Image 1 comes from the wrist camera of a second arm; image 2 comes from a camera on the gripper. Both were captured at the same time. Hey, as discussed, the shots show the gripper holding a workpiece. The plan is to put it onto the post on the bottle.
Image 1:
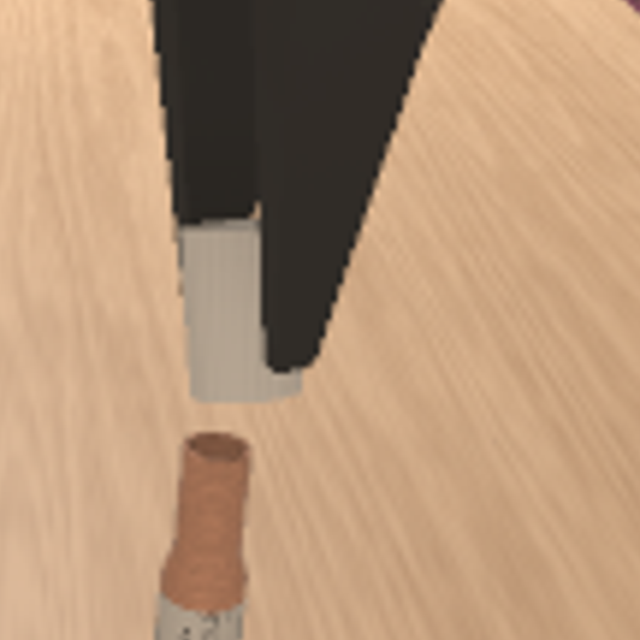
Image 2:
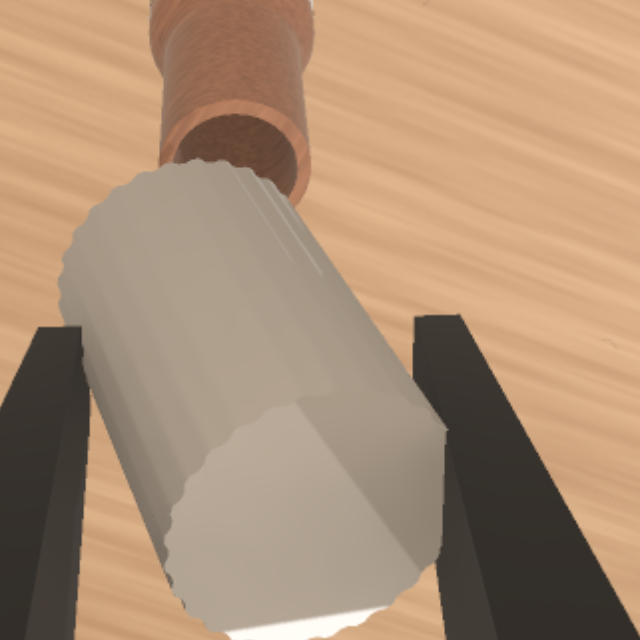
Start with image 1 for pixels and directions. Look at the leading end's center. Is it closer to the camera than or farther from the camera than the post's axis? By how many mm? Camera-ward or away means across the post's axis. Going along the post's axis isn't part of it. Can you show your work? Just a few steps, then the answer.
Image 1: leading end at (246, 392), post at (217, 446)
Image 2: leading end at (182, 272), post at (234, 169)
Let g be the gap along the axis, d the offset away from image 1's camera, and s the offset to the right in image 1
s ≈ 3.6 mm
In image 1 it looks 9.1 mm out along the axis: 0.89 g + 0.46 d = 9.1
In image 2 it looks -3.8 mm across the axis (right is positive): 0.83 d - 0.56 s = -3.8
Solving: g = 11.3 mm, d = -2.1 mm
So: closer, 2.1 mm

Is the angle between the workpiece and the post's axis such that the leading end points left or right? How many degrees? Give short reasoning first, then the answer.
Leading end at (246, 392)
20 mm back along its center line: (238, 269)
If it were straight, that would be at (258, 277)
The difference has a component of 20.7 px left
At about 6.38 px/mm, that's 20.7 / 6.38 = 3.2 mm
Its rear end leans asin(3.2 / 20) = 9° that way, so its leading end points right
So: right, 9°

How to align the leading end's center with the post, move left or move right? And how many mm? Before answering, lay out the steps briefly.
Leading end at (246, 392), post at (217, 446)
Gap along the axis ≈ 11.3 mm
Pushed straight on, it lands at (239, 455)
Its miss has a component of 22.4 px right
Scale that way ≈ 6.14 px/mm
Offset = 22.4 / 6.14 = 3.6 mm
So: left, 3.6 mm

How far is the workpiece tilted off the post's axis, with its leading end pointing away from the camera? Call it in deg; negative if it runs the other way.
-15
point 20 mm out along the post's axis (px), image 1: (229, 336)
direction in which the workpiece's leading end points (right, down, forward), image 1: [0.08, 0.98, 0.17]
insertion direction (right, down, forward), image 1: [-0.05, 0.90, 0.43]
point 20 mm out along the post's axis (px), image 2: (238, 320)
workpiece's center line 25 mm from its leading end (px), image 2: (304, 498)
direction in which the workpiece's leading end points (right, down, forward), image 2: [-0.29, -0.43, 0.86]
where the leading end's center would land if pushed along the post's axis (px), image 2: (185, 191)
